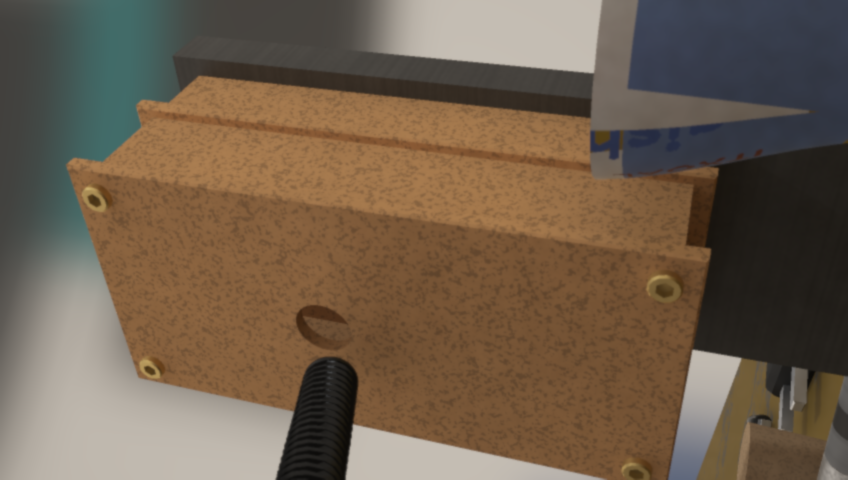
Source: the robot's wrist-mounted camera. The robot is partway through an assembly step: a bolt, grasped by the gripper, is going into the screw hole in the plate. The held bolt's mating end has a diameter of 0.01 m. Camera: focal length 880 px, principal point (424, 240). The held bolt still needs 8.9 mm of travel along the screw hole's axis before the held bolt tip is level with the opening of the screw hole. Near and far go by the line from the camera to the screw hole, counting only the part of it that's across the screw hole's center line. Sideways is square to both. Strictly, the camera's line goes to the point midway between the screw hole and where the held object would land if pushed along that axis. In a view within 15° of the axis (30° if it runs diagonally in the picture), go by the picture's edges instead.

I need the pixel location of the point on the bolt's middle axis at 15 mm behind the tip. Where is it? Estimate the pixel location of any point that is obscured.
(321, 426)
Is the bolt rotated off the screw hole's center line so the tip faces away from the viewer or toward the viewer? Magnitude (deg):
23.6 deg away
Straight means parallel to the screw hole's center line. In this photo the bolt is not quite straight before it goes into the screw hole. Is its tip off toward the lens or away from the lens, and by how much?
Away from the lens, 23.6°
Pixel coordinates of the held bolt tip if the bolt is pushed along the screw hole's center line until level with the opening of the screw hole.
(349, 345)
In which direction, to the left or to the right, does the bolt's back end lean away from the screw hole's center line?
right
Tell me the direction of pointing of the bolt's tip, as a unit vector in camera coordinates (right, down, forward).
[0.00, -0.34, 0.94]
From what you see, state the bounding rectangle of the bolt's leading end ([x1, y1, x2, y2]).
[303, 355, 358, 403]
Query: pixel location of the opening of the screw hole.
(323, 328)
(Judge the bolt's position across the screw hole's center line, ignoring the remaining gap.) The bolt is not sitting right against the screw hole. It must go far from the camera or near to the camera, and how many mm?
Near to the camera, by 0.7 mm.
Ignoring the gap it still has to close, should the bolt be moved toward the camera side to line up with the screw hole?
Yes
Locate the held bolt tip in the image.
(331, 380)
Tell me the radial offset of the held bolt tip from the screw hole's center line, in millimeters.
5.8
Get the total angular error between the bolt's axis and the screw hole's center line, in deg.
24.8
